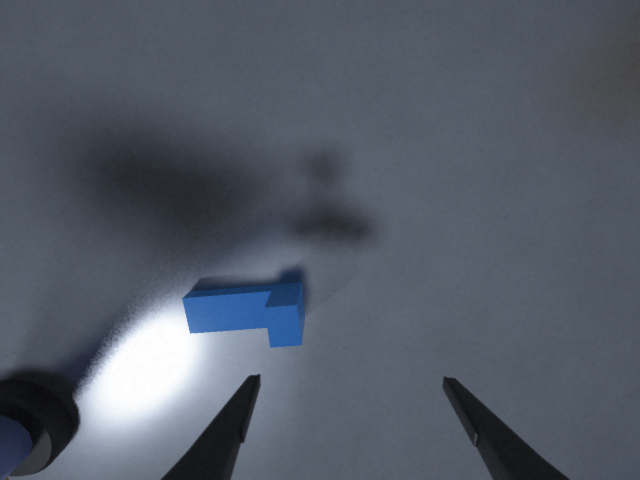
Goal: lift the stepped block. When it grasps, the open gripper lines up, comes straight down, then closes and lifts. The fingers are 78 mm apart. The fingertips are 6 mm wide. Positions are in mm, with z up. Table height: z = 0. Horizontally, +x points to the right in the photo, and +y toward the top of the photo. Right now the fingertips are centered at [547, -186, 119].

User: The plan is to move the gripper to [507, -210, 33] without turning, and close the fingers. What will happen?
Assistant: It's held firmly, and lifts cleanly.

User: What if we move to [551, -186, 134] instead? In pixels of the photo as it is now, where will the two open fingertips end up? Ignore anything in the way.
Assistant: [264, 407] and [470, 410]

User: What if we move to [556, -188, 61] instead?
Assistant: [294, 316] and [420, 318]
